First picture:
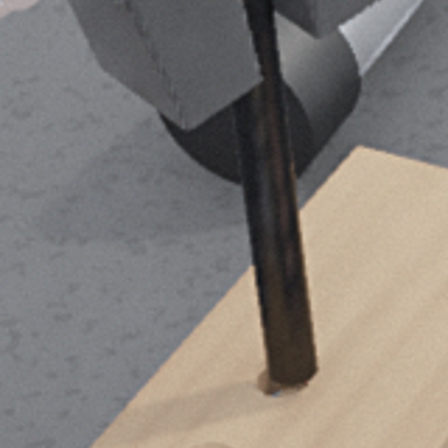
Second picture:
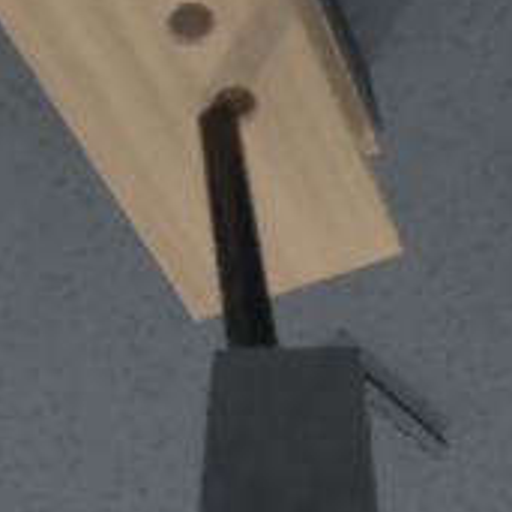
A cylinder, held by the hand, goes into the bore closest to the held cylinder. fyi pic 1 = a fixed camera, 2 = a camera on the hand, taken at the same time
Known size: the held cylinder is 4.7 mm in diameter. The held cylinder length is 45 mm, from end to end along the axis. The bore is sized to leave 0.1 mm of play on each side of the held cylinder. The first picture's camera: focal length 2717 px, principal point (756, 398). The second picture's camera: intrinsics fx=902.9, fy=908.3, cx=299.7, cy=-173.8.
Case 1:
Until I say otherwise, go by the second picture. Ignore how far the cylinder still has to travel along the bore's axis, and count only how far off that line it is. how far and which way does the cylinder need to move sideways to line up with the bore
2 mm right
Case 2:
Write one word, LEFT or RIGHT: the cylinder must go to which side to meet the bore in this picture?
RIGHT
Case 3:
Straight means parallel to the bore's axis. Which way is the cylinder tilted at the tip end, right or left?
Left
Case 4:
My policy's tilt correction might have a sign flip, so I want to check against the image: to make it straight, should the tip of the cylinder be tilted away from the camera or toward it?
The tip should be tilted away from the camera.
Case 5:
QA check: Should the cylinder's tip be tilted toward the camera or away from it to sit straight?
The tip should be tilted 7° away from the camera.
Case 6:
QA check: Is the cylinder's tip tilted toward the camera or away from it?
The tip is tilted 7° toward the camera.
